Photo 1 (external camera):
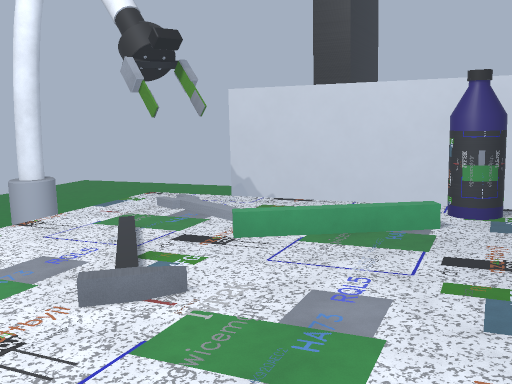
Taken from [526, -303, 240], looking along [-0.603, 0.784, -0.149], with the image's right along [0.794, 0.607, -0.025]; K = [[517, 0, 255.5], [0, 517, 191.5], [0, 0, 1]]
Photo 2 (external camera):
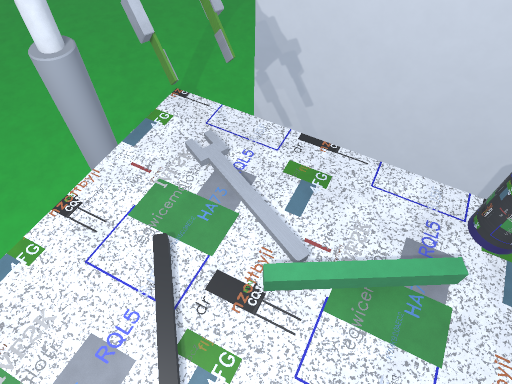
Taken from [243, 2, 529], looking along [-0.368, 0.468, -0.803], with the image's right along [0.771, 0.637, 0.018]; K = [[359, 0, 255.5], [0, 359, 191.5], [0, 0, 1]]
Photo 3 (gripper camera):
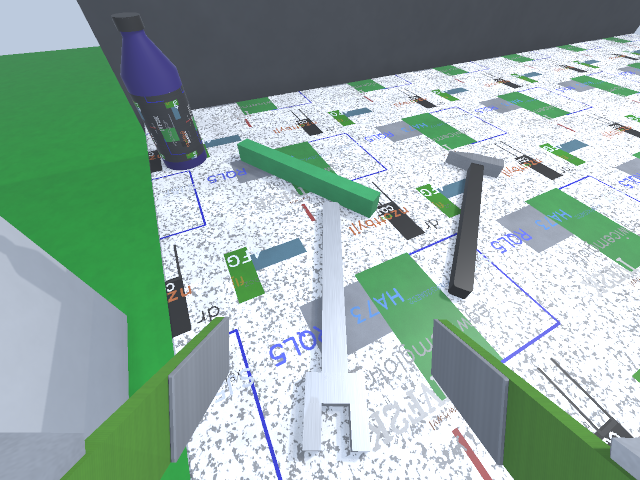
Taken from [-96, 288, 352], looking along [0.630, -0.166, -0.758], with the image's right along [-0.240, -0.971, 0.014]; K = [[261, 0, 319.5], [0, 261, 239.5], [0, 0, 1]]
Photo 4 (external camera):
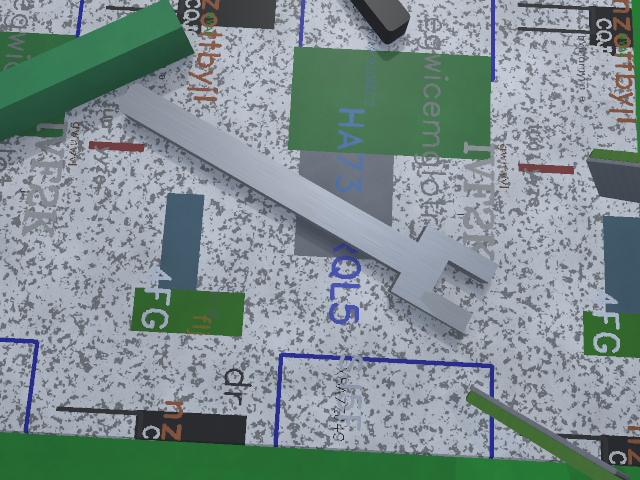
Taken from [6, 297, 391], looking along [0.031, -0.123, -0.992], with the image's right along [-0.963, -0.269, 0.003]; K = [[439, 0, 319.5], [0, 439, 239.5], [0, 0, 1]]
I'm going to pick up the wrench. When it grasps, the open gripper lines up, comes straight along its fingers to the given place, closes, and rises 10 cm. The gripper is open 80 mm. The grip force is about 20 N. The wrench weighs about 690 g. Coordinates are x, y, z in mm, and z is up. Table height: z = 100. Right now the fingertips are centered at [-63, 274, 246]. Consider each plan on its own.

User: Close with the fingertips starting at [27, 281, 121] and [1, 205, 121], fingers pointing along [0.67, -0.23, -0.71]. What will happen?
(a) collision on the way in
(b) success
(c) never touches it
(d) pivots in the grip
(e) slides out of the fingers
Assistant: e

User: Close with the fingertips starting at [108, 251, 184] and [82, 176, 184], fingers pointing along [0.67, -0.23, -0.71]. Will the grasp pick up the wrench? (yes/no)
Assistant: no

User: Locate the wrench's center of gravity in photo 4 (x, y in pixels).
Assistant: [314, 205]

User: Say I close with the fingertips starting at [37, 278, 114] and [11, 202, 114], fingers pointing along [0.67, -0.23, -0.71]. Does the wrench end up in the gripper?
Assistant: Yes.

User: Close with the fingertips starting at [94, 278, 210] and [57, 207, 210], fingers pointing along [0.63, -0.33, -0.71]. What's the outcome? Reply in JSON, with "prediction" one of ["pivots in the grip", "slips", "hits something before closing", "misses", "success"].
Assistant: {"prediction": "misses"}

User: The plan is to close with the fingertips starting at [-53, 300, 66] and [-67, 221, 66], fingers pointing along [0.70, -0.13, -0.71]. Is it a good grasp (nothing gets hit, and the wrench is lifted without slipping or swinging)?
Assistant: No
